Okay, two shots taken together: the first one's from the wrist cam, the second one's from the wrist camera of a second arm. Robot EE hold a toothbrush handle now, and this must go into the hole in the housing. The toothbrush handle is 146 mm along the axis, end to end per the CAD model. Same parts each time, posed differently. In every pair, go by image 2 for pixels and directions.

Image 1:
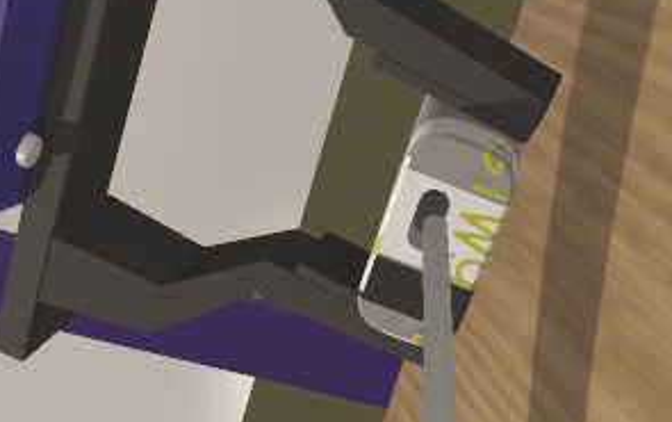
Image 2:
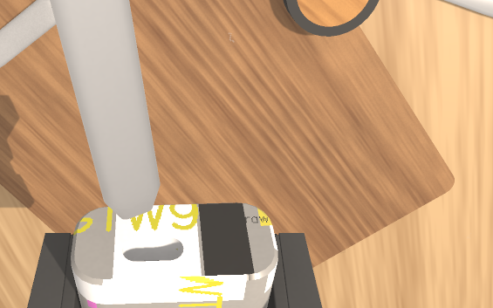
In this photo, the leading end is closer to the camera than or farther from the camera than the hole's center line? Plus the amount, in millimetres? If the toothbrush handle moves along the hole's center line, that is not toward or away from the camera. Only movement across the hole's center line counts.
farther, 1.3 mm
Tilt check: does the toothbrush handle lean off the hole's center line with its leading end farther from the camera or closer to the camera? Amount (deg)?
closer, 6°
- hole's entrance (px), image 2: (152, 249)
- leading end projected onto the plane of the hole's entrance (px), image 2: (139, 243)
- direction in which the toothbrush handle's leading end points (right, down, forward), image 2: [0.11, 0.76, 0.64]

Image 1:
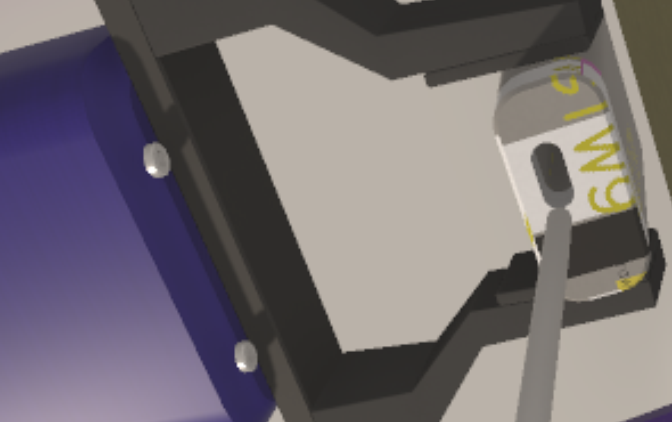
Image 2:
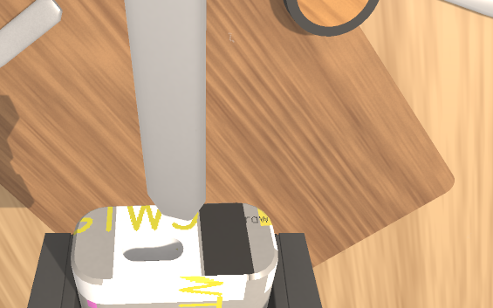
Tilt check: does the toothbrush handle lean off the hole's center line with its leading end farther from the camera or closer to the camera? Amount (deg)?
farther, 1°
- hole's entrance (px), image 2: (152, 249)
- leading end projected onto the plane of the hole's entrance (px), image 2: (177, 248)
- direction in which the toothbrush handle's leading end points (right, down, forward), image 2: [0.04, 0.69, 0.72]

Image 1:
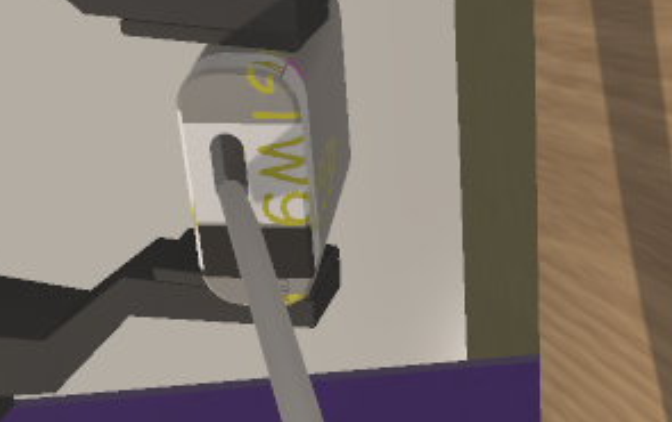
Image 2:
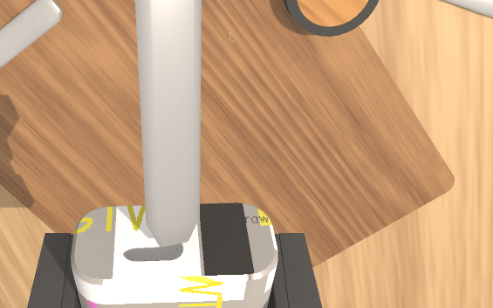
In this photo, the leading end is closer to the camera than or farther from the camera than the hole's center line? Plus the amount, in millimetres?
farther, 0.5 mm
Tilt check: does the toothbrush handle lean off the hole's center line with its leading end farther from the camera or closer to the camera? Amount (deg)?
closer, 17°
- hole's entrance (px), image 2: (152, 249)
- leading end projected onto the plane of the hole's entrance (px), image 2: (173, 245)
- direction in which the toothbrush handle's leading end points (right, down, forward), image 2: [0.02, 0.88, 0.47]

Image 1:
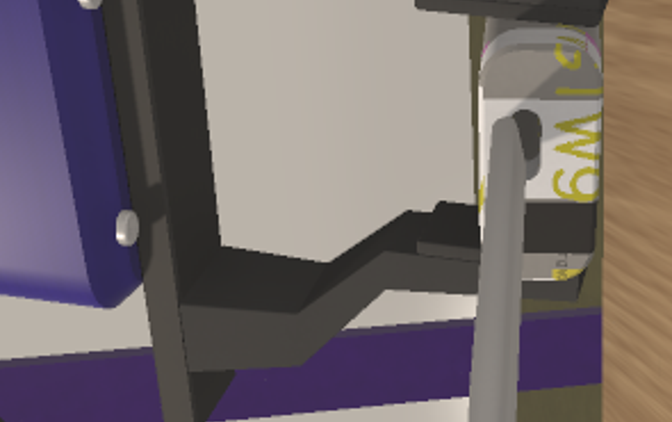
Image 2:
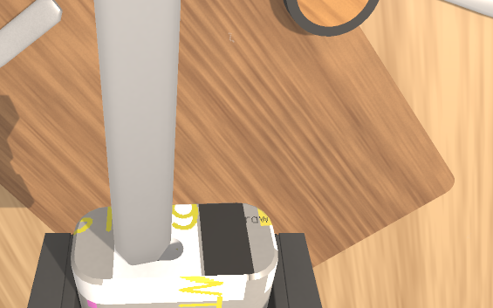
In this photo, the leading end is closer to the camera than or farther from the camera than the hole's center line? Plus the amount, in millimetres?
closer, 1.8 mm
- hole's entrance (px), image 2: (152, 249)
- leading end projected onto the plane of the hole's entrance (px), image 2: (143, 259)
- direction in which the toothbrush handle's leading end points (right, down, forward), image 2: [-0.03, 0.70, 0.71]

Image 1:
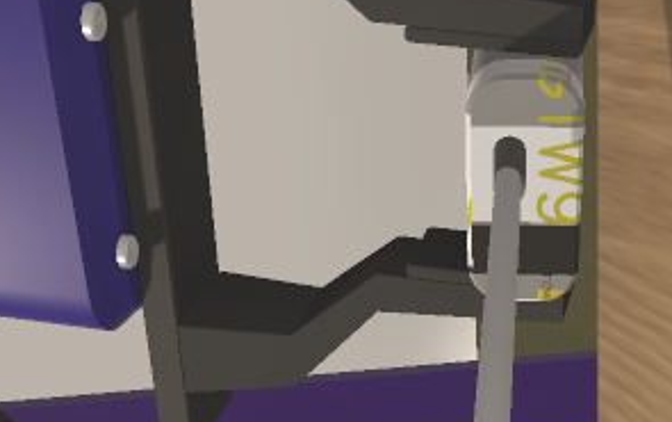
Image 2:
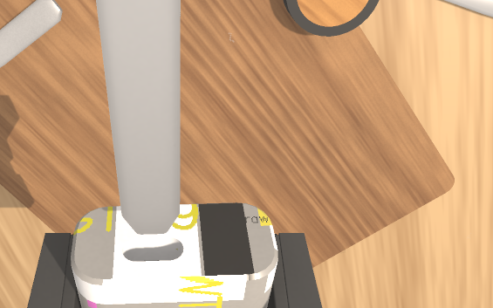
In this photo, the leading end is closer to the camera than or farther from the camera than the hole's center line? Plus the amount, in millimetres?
0.0 mm
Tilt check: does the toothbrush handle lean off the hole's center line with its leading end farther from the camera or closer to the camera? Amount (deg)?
0°
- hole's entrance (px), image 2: (152, 249)
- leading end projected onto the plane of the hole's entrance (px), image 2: (152, 249)
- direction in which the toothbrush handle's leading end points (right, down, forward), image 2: [0.01, 0.70, 0.71]
